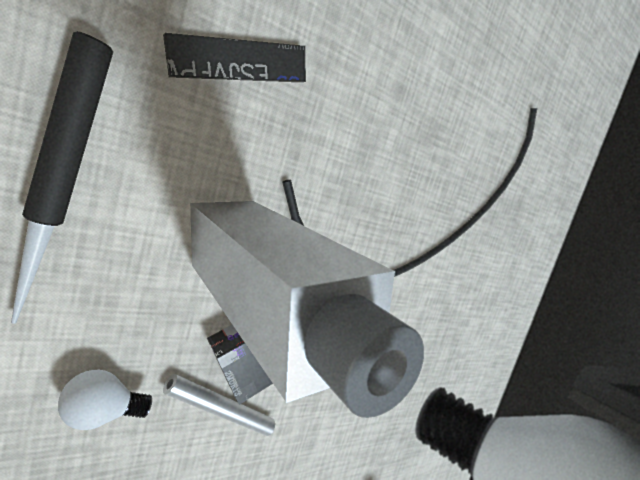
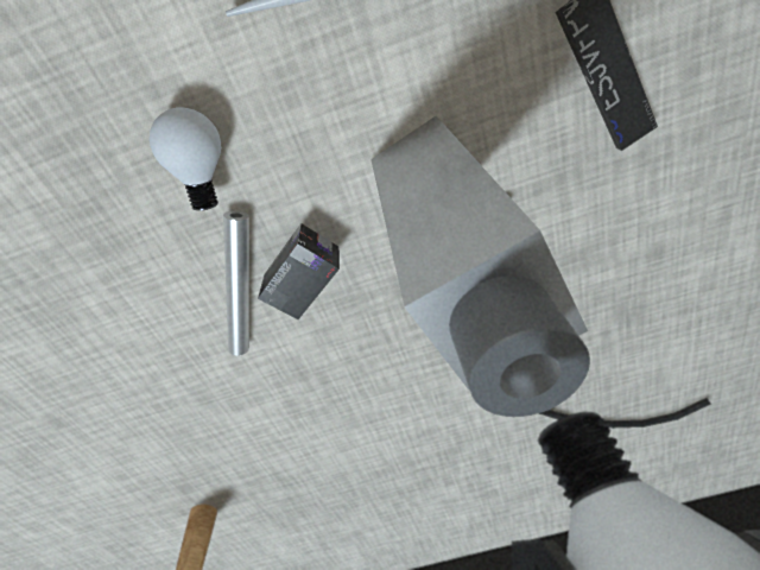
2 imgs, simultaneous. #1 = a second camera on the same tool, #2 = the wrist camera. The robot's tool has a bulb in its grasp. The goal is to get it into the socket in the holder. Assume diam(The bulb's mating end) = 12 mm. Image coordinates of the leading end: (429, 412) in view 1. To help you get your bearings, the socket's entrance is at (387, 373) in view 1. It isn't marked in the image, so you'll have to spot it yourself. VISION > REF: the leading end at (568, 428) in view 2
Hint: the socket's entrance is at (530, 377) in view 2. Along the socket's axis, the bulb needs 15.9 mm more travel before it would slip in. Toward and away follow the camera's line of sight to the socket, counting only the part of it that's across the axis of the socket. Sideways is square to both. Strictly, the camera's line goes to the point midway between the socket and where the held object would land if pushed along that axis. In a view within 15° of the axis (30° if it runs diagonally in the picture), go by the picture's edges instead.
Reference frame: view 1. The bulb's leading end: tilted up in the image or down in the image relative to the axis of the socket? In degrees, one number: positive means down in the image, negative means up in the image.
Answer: +10

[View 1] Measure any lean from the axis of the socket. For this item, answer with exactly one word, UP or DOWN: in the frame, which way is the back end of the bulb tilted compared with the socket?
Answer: UP

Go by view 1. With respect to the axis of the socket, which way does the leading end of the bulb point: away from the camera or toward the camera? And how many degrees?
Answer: 10° toward

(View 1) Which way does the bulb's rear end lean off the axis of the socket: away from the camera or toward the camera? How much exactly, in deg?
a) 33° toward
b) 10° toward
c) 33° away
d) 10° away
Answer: d

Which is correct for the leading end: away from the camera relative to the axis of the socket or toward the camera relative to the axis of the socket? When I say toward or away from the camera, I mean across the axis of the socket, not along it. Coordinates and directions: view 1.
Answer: toward
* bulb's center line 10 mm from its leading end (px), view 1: (477, 442)
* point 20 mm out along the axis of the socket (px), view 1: (452, 428)
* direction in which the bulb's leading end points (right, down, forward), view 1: [-0.69, -0.24, 0.68]
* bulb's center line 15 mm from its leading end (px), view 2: (619, 518)
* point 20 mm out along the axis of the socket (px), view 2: (573, 460)
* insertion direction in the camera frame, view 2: [-0.08, -0.54, 0.84]
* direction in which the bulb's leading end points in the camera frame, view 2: [-0.21, -0.69, 0.69]
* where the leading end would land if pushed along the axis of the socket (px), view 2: (533, 365)
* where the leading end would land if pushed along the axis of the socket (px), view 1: (379, 369)
